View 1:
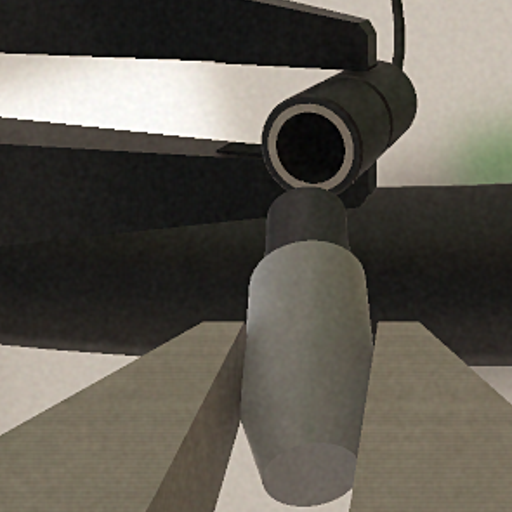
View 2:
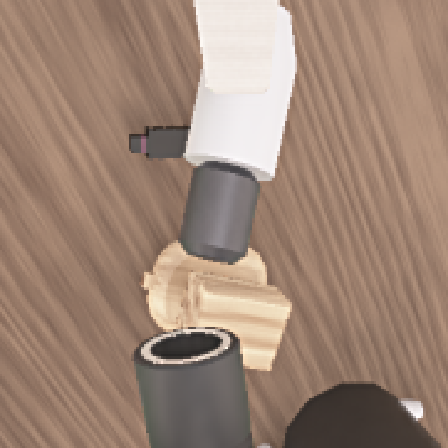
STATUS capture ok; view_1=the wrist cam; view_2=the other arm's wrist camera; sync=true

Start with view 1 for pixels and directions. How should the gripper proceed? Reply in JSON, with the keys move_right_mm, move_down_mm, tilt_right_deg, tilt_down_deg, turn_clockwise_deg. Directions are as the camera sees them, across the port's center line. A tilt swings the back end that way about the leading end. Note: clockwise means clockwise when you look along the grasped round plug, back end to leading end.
{"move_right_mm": -4.1, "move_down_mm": -5.2, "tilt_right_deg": -21, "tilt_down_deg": -19, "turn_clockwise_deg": 0}
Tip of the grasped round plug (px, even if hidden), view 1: [306, 210]
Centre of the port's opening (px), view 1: [310, 148]
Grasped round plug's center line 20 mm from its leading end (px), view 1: [309, 324]
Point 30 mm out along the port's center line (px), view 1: [210, 218]
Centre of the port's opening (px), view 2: [186, 345]
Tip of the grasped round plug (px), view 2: [210, 259]
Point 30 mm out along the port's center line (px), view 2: [153, 146]
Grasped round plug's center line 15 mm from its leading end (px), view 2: [230, 161]
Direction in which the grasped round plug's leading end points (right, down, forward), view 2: [-0.21, 0.98, 0.03]
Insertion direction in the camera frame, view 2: [0.09, 0.90, 0.43]
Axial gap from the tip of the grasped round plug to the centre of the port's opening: 12 mm
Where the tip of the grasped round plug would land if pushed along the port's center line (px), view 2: [220, 331]
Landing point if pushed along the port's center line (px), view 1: [336, 183]
